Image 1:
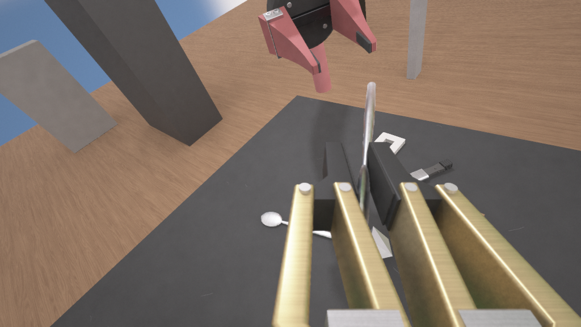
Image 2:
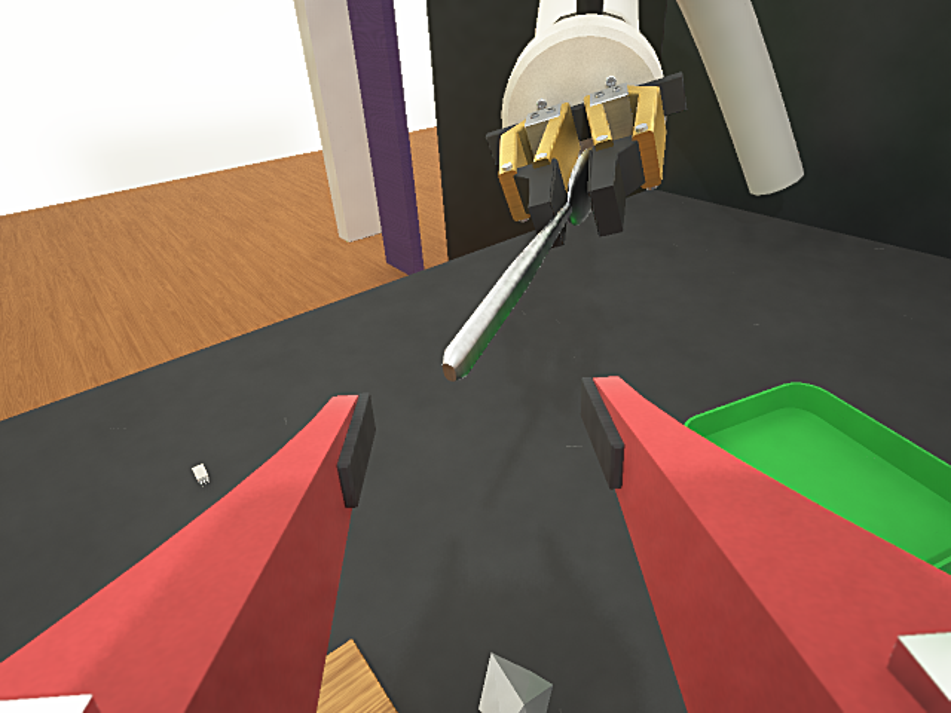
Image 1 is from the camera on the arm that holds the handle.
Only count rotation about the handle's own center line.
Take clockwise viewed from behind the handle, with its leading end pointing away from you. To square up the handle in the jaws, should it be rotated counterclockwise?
No

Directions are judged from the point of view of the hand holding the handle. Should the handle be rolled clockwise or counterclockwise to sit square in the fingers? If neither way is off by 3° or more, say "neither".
Clockwise

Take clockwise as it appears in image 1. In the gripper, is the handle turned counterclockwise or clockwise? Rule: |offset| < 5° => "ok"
Counterclockwise

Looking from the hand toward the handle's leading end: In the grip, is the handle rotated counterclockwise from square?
Yes
